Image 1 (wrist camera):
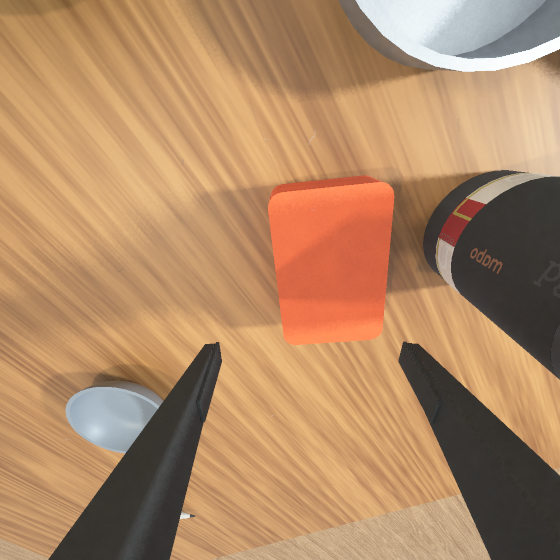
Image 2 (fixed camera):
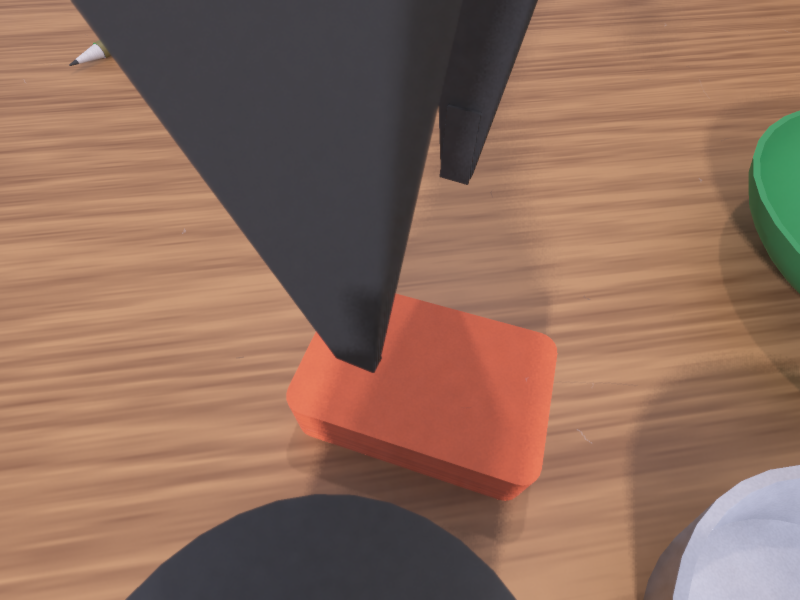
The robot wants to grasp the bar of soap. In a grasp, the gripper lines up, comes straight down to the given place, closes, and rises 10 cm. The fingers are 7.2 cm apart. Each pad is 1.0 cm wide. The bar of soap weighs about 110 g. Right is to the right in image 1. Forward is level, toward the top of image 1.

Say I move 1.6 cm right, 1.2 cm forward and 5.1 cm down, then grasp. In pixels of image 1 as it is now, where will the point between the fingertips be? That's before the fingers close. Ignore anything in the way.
[331, 270]

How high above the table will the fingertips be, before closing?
1.8 cm

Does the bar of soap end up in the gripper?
Yes

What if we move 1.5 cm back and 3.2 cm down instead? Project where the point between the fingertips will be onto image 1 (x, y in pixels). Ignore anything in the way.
[303, 331]

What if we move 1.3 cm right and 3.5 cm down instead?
[330, 304]

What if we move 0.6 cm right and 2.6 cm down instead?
[316, 314]

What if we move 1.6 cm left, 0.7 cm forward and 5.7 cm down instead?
[274, 274]

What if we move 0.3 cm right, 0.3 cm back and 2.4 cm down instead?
[310, 321]

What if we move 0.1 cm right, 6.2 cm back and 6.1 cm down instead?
[299, 359]

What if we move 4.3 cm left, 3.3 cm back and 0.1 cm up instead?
[213, 406]

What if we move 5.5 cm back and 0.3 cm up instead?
[304, 442]
